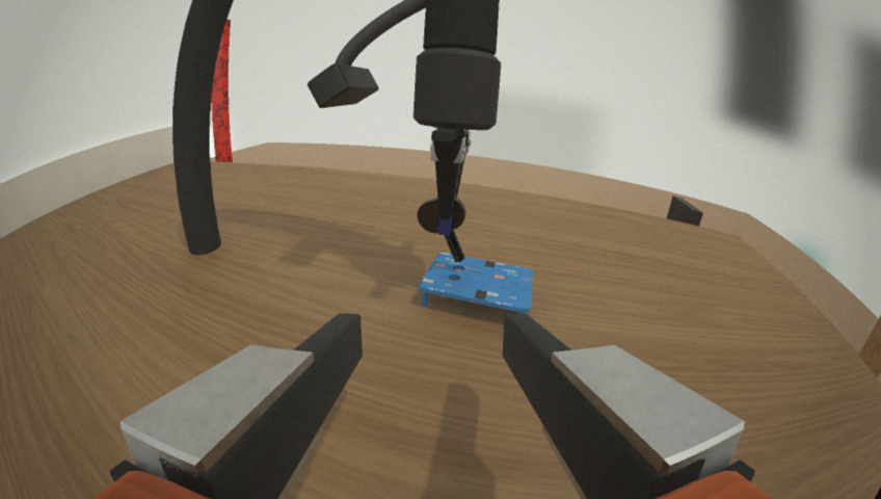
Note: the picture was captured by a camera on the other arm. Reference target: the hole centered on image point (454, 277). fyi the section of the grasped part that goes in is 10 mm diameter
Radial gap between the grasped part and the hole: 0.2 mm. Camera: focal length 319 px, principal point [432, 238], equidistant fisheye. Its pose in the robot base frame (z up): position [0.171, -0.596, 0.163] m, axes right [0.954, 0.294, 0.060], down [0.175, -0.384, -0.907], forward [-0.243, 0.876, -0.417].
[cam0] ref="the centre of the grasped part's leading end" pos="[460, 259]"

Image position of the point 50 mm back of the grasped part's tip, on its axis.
[438, 208]
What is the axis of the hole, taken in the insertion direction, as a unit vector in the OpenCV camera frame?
[-0.06, 0.91, 0.42]
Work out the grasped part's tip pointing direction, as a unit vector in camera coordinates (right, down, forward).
[0.38, 0.85, 0.37]
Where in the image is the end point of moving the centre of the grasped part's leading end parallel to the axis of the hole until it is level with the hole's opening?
[458, 270]
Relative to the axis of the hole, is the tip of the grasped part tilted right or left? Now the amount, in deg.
right, 25°
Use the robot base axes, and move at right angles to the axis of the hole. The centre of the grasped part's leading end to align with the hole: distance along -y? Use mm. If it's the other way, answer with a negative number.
13
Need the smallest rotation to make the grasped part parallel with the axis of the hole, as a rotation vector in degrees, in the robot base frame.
[-6, 25, 0]
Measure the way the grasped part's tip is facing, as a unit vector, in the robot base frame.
[0.42, 0.11, -0.90]
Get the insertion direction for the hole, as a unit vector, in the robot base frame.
[0.00, 0.00, -1.00]
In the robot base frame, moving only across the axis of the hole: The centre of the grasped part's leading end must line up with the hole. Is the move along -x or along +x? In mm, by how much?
-x, 1 mm
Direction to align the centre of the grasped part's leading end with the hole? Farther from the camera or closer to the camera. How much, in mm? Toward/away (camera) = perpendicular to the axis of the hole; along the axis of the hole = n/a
closer, 13 mm
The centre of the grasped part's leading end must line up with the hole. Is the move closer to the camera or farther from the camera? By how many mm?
closer, 13 mm
